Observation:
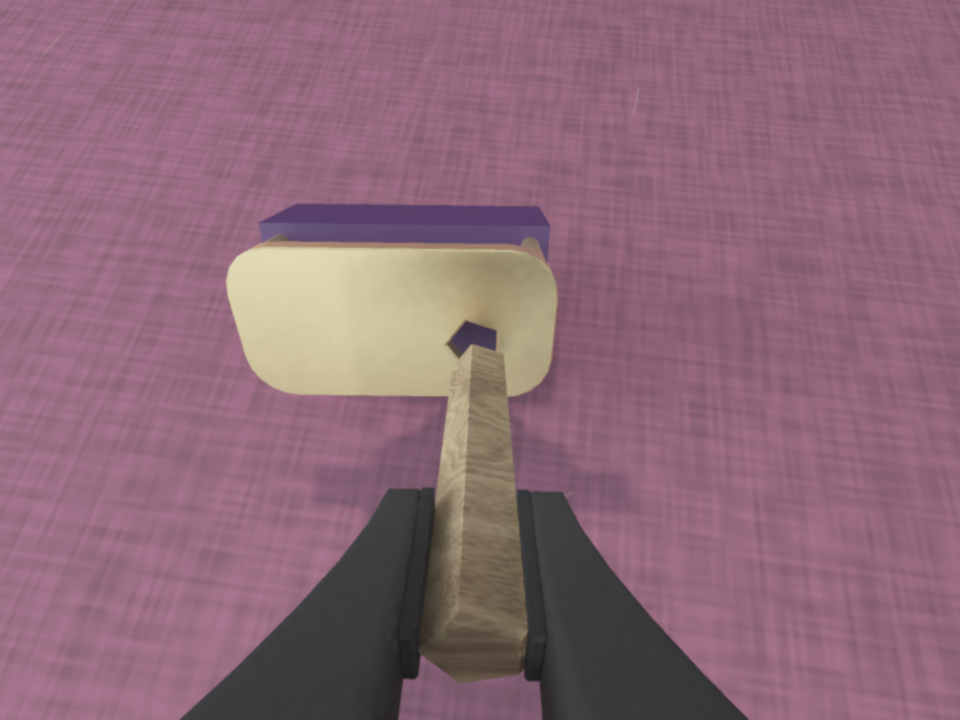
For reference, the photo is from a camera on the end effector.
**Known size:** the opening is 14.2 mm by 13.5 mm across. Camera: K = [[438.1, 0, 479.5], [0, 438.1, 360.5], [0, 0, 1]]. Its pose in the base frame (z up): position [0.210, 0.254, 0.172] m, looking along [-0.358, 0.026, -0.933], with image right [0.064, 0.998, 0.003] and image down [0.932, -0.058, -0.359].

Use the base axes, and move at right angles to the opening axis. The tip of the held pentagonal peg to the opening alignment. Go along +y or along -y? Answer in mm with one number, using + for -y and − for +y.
2

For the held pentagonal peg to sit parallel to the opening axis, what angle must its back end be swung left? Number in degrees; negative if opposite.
0.0

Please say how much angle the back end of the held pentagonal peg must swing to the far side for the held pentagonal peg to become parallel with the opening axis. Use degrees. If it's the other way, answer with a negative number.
1.5

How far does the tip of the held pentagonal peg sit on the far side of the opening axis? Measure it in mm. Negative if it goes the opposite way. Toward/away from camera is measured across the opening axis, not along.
2

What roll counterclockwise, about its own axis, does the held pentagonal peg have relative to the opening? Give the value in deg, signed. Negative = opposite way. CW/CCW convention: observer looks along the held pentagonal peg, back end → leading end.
-0.6

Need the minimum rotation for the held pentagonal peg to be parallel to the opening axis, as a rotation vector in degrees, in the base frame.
[0, 1, 0]

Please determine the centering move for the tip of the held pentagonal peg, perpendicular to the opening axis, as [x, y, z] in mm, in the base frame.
[-1.6, -1.6, 1.8]

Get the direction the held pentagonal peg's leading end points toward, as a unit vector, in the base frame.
[-0.76, 0.06, -0.65]

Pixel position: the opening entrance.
[474, 345]

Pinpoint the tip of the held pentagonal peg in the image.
[480, 366]

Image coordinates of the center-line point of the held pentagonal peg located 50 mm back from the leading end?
[478, 523]

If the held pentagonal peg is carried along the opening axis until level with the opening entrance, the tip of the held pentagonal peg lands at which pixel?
[480, 353]

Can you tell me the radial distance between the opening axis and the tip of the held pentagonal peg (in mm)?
3 mm
